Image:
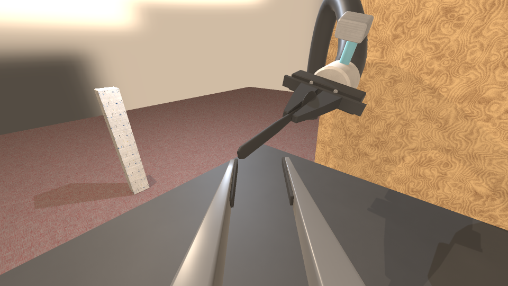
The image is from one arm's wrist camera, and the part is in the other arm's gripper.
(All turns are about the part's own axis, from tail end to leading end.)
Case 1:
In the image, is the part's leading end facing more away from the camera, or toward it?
Toward
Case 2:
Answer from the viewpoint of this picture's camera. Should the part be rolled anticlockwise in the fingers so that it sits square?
No
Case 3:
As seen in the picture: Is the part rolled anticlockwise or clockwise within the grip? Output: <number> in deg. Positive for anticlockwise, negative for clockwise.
+15.6
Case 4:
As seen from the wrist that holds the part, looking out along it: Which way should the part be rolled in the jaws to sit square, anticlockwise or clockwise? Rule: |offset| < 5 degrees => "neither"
Anticlockwise
